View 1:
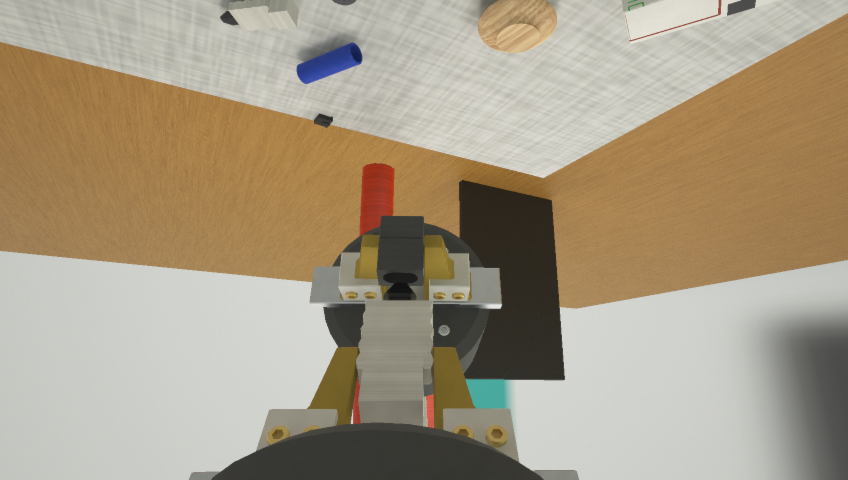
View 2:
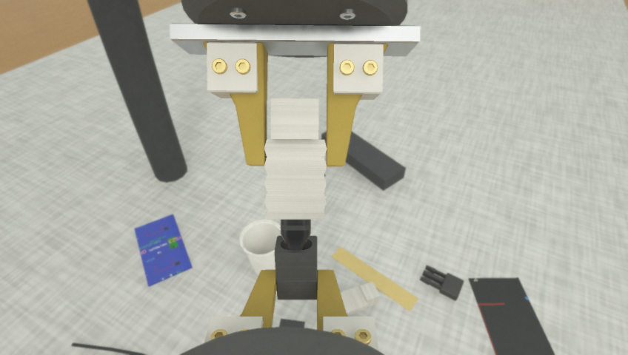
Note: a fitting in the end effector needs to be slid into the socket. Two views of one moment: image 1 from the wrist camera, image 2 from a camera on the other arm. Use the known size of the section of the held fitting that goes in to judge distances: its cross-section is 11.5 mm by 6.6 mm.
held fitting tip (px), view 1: [400, 285]
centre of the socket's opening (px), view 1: [400, 278]
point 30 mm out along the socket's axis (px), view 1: [396, 360]
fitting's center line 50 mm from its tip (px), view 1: [392, 402]
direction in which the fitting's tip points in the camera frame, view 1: [-0.01, -0.55, 0.84]
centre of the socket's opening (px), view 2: [296, 244]
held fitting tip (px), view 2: [295, 249]
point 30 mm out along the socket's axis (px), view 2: [294, 174]
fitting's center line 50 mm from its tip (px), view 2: [296, 116]
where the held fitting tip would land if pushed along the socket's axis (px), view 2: [295, 250]
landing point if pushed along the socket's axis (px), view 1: [400, 284]

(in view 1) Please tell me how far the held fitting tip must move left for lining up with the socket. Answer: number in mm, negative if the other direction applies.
+0.2

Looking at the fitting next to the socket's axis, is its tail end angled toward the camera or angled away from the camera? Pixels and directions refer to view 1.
toward

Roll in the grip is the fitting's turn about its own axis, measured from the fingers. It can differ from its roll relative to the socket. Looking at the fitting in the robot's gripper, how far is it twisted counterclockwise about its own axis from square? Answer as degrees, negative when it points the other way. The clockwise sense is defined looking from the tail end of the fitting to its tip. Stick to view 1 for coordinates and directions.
0

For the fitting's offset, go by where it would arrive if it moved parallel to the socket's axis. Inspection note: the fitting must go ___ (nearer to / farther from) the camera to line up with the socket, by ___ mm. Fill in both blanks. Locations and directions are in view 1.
Nearer to, 4.3 mm

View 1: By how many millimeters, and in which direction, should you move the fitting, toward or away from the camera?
4.3 mm toward the camera

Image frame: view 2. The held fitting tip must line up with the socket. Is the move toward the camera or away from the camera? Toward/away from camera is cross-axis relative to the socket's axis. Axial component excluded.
away

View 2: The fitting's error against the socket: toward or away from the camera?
Toward
